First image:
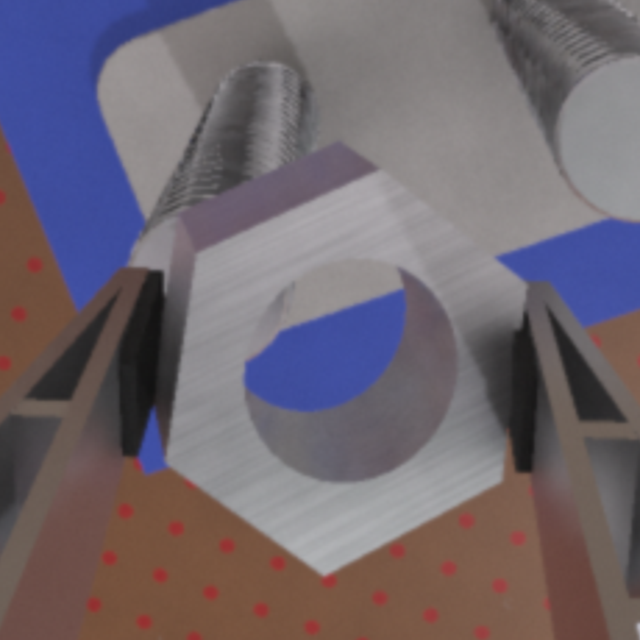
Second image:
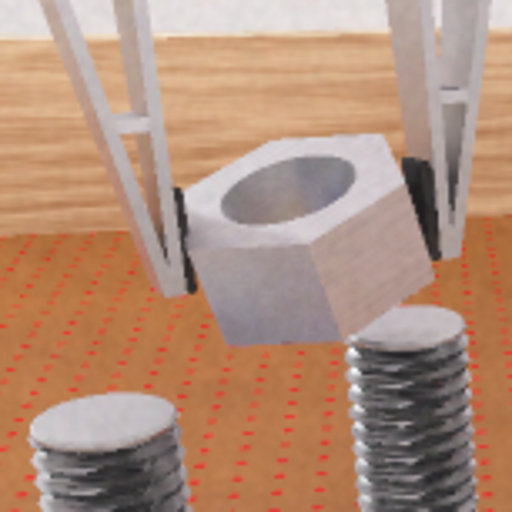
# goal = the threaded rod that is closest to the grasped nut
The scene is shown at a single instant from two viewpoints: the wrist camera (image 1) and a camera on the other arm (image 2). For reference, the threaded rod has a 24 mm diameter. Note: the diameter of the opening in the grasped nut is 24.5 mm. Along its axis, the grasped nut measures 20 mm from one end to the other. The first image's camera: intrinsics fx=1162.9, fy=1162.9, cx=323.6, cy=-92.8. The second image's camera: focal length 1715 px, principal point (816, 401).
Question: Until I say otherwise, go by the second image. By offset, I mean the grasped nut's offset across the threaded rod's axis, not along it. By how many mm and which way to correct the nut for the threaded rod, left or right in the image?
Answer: 14.2 mm right
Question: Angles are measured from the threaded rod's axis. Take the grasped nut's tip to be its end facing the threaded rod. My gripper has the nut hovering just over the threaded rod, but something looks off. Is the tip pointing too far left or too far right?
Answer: Too far right.
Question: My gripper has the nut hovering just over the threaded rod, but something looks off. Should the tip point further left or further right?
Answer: Further left.
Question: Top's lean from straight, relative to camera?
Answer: 12° toward the camera.
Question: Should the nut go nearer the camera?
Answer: No
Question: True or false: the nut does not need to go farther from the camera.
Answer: False
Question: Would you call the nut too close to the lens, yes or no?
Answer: Yes
